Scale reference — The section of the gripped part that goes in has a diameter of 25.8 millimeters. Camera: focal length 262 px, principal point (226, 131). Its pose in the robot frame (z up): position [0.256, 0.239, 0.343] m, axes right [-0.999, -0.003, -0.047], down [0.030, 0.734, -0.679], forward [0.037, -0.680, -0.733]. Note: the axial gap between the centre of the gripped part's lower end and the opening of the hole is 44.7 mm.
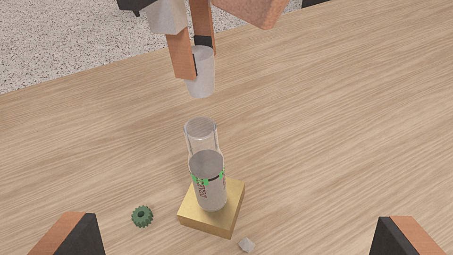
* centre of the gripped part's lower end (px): (201, 90)

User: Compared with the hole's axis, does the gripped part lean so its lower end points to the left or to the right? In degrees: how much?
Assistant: 1° right
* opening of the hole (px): (199, 127)

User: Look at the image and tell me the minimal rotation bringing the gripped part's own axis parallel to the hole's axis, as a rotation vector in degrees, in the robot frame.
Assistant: [-5, -2, 0]

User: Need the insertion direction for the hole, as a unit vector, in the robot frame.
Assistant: [0.00, 0.00, -1.00]
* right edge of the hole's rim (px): (213, 124)

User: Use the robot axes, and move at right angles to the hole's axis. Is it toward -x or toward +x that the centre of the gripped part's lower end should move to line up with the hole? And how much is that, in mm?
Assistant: 6.9 mm +x
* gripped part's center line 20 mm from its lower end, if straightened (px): (198, 69)
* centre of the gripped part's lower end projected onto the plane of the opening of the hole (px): (207, 128)

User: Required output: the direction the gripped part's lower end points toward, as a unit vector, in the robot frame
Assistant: [-0.04, 0.09, -1.00]

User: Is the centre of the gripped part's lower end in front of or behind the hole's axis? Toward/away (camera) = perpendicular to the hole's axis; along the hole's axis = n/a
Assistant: in front

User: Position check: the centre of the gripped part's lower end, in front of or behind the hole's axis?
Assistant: in front

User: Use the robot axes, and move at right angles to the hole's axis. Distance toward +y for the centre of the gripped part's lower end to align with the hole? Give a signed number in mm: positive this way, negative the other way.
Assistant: -2.3
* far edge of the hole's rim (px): (198, 117)

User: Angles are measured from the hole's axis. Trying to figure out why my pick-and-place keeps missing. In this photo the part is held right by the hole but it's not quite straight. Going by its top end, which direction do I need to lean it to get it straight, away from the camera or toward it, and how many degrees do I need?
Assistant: Toward the camera, 6°

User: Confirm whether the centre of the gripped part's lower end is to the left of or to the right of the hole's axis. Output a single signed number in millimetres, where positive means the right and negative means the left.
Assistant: 6.4

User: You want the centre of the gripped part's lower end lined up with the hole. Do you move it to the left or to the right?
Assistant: left
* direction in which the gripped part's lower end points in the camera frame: [0.08, 0.74, 0.66]
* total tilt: 6°
